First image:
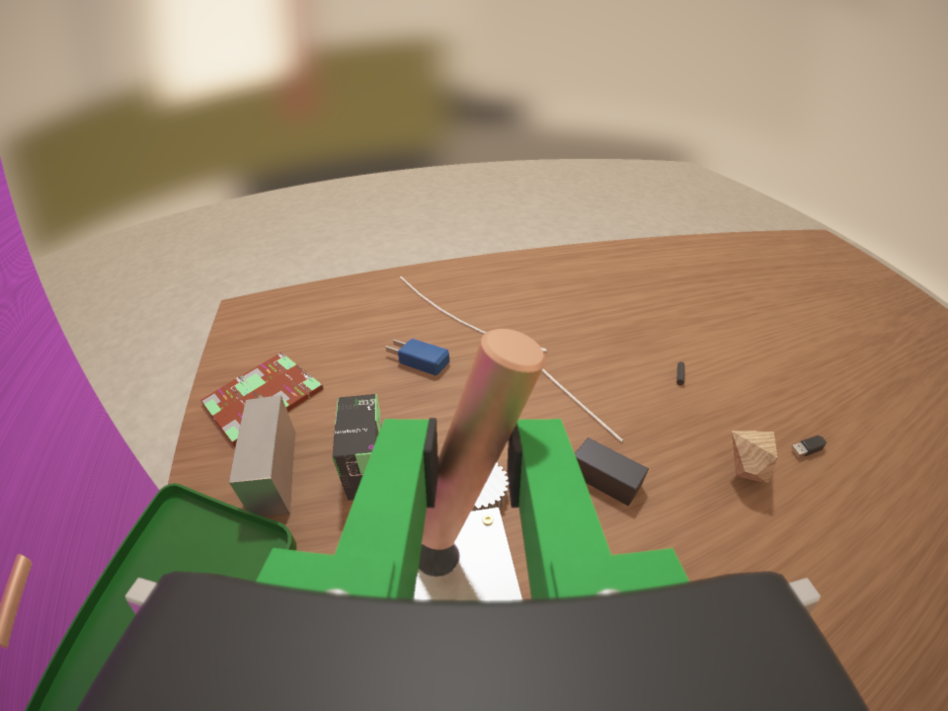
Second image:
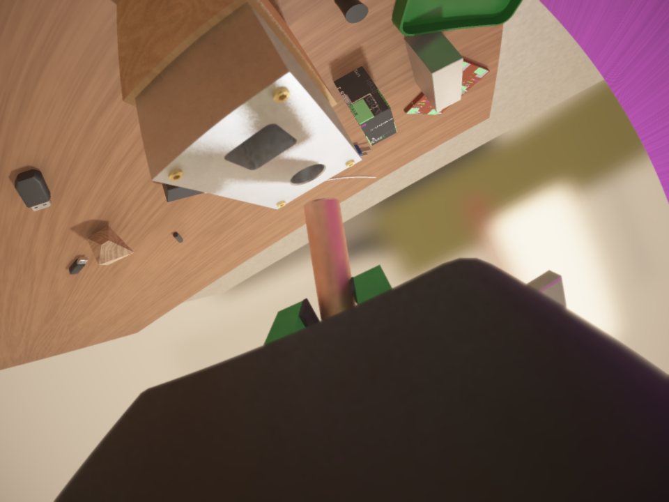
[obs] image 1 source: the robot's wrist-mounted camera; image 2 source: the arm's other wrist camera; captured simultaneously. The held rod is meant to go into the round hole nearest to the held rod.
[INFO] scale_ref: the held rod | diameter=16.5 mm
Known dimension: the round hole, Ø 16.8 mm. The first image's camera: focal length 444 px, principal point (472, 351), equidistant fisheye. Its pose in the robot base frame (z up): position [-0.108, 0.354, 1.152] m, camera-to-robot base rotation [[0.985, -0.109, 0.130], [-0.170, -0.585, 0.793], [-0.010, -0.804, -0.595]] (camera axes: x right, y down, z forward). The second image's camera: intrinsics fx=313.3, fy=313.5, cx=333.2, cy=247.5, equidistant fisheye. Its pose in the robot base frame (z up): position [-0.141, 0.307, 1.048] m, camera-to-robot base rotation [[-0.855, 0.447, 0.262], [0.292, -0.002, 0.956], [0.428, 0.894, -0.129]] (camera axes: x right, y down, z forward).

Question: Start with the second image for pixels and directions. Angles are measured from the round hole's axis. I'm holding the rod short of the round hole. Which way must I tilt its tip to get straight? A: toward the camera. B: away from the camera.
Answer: B

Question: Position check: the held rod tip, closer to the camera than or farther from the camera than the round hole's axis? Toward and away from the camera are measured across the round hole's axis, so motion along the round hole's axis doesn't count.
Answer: farther

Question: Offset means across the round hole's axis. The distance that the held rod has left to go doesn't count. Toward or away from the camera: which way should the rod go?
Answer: Toward the camera

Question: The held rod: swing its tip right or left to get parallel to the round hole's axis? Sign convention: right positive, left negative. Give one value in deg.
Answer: -17

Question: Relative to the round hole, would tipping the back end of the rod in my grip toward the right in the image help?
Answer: Yes

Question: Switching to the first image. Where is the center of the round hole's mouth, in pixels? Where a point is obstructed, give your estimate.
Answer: (436, 556)

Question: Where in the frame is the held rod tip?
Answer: (435, 531)

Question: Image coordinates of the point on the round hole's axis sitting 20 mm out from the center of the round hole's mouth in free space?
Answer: (432, 530)

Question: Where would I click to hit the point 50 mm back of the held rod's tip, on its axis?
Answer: (474, 443)

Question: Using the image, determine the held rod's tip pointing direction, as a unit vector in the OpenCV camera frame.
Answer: [-0.28, 0.79, 0.55]

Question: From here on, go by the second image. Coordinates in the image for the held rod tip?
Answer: (321, 202)

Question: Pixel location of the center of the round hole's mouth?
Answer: (308, 175)

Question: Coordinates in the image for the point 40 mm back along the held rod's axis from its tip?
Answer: (335, 290)

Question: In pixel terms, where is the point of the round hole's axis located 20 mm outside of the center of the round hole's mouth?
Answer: (326, 213)

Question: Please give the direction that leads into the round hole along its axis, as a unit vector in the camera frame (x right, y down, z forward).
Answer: [-0.43, -0.89, 0.13]

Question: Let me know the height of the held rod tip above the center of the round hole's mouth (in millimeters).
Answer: 13.1 mm

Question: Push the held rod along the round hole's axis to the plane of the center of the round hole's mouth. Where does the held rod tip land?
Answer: (309, 177)

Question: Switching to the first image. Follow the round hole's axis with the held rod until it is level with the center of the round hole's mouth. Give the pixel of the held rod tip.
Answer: (438, 547)

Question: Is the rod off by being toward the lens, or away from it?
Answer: Away from the lens, 3.6 mm.

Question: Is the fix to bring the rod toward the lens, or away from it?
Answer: Toward the lens, 3.6 mm.

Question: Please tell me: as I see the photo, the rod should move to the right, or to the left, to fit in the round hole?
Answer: To the left

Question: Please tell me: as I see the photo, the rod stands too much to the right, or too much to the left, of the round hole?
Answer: Too much to the right
